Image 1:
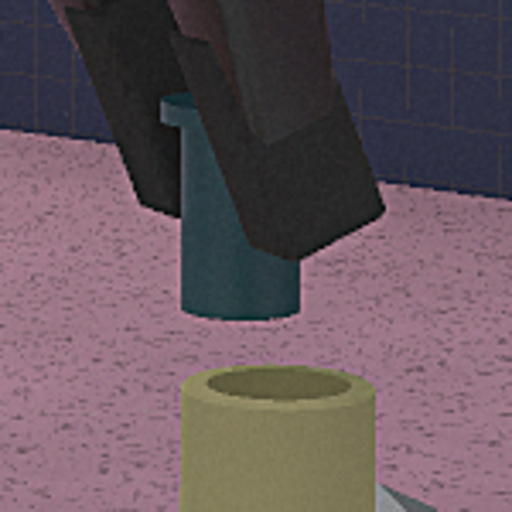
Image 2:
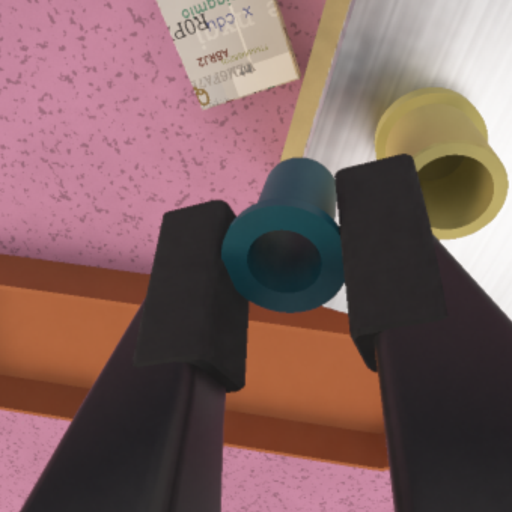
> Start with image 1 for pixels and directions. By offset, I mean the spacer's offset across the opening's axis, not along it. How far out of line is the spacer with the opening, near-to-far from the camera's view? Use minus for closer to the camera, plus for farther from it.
+24 mm
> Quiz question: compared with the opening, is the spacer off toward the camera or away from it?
Away from it
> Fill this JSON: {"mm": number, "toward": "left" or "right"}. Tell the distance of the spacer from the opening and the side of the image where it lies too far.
{"mm": 4, "toward": "left"}
